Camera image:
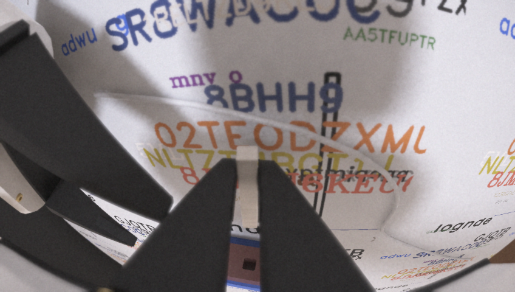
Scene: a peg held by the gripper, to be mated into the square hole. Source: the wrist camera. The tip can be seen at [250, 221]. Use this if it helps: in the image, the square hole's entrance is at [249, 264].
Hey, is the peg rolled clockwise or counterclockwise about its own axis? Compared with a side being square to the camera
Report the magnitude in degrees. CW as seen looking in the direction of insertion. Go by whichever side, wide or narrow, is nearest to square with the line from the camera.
4° clockwise
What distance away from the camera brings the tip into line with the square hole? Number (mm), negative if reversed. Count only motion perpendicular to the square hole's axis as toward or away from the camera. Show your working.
Tip at [250, 221], square hole at [249, 264]
Gap along the axis ≈ 44.7 mm
Pushed straight in, it lands at [251, 251]
Its miss has a component of 12.7 px away from the camera
Scale that way ≈ 1.32 px/mm
Offset = 12.7 / 1.32 = 9.6 mm
So: -9.6
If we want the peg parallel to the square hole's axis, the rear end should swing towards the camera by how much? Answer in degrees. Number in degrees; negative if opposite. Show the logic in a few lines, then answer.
Tip at [250, 221]
50 mm back along its center line: [247, 154]
If it were straight, that would be at [247, 154]
The difference has a component of 0.0 px towards the camera
At about 1.95 px/mm, that's 0.0 / 1.95 = 0.0 mm
Its rear end leans asin(0.0 / 50) = 0° that way
So: 0
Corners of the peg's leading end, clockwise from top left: [243, 215], [257, 216], [257, 228], [242, 228]
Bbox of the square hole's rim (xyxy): [242, 257, 256, 271]
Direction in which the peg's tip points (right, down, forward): [0.00, 0.74, 0.67]
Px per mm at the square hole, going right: 1.5
